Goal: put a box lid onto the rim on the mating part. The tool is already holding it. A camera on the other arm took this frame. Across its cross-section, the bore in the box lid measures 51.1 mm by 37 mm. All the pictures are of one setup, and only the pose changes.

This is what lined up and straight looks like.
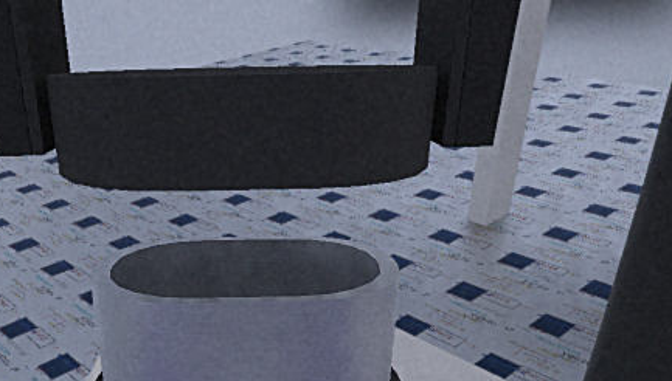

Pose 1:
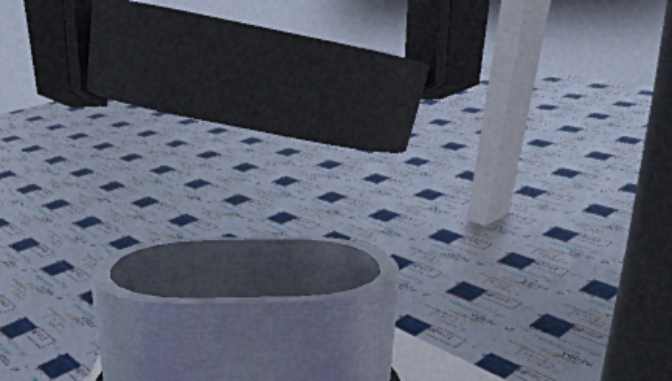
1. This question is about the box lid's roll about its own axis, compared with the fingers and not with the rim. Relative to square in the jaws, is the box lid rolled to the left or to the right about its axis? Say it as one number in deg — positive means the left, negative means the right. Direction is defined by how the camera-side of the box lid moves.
0
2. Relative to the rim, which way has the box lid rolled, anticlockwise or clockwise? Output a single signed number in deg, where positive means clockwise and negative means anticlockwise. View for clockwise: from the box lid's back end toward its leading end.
0
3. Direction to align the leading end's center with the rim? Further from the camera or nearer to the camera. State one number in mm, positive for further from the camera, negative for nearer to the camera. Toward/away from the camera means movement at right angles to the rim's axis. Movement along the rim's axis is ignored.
-16.3
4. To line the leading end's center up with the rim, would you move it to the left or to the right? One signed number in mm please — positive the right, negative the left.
-1.0
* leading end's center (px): (248, 117)
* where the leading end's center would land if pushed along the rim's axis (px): (250, 238)

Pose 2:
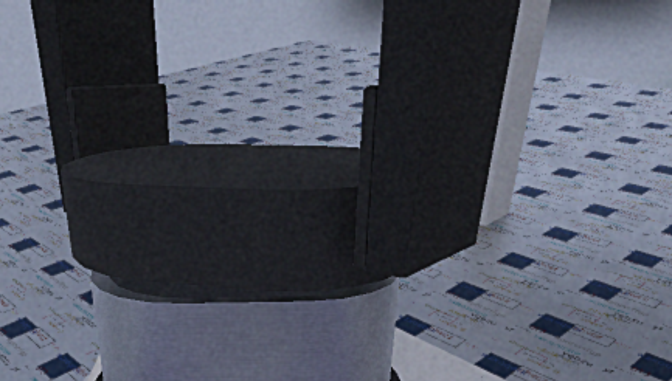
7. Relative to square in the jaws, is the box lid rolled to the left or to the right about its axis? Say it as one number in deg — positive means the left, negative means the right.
-24
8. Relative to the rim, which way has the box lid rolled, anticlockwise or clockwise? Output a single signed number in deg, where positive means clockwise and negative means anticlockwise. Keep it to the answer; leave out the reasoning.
17
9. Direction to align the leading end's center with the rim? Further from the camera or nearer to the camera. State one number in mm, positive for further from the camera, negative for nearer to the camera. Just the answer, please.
0.0
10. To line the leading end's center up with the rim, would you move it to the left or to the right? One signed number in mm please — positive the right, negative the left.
0.4
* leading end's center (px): (241, 246)
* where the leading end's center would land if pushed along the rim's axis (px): (242, 264)

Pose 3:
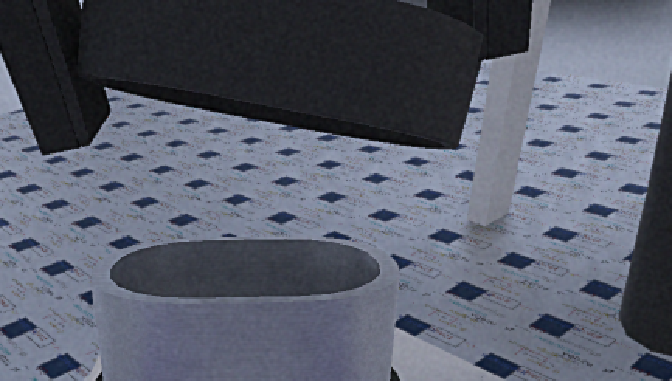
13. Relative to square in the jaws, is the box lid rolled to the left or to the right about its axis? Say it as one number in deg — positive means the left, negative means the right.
-3
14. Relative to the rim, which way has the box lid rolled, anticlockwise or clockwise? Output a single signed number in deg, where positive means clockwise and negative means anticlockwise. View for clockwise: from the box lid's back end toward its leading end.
-1
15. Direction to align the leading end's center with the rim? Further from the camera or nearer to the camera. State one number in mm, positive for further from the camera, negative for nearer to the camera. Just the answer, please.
1.6
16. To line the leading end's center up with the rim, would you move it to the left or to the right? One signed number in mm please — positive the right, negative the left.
-3.8
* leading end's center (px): (268, 115)
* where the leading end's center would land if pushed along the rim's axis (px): (268, 267)
